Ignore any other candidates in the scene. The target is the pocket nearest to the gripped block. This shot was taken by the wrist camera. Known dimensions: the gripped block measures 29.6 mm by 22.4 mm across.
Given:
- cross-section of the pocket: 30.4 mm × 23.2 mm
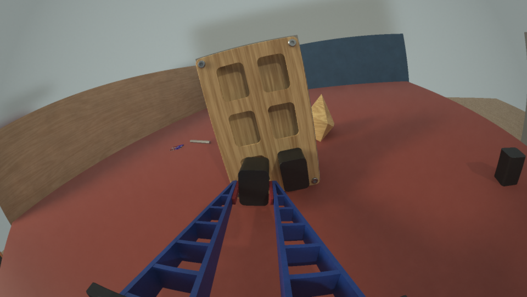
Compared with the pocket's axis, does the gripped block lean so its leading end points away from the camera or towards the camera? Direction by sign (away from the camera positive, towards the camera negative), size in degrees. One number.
7
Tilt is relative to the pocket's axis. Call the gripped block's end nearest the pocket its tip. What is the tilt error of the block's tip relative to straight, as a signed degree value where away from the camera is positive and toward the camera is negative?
+7°
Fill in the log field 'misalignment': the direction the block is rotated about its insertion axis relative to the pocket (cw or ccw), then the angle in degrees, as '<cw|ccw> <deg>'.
cw 12
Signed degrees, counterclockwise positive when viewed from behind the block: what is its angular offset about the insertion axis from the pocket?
-12
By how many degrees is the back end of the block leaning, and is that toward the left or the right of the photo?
3°, toward the left.
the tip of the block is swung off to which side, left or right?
right
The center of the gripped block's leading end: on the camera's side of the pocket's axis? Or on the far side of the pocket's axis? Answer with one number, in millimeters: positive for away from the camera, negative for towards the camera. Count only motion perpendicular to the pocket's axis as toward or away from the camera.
-4
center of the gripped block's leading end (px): (256, 173)
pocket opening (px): (255, 171)
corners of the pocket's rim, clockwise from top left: (239, 159), (264, 154), (270, 182), (247, 186)
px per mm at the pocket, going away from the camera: 0.9
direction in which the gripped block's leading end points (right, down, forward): [0.04, -0.25, 0.97]
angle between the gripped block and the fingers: 2 deg
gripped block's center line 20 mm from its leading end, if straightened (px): (255, 184)
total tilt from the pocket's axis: 7 deg
